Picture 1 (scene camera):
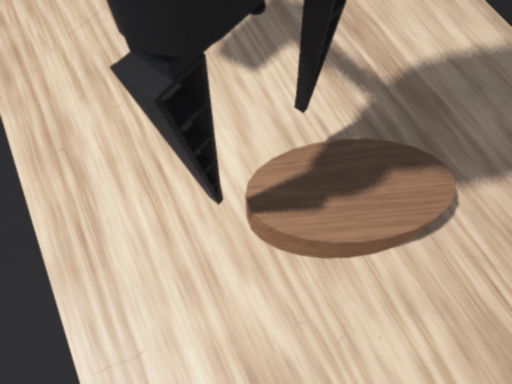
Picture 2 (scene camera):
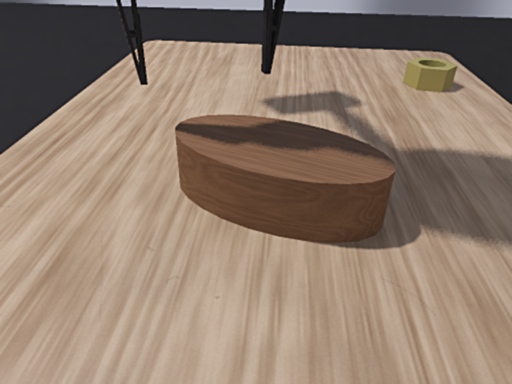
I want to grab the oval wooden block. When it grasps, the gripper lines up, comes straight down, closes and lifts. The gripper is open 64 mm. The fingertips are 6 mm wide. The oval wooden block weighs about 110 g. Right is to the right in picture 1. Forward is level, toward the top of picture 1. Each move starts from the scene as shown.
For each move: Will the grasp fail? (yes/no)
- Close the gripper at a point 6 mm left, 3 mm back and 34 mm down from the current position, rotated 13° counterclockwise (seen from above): yes
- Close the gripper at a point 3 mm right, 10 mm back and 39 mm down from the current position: yes
